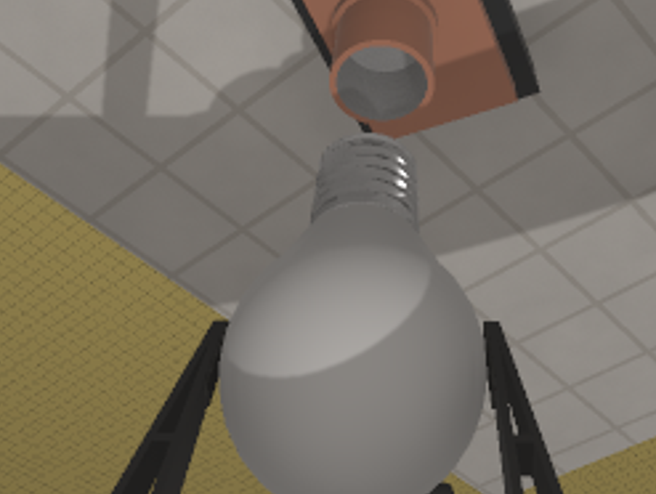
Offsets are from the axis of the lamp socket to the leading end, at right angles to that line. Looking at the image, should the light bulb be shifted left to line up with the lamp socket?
No

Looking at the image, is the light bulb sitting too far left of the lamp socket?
Yes
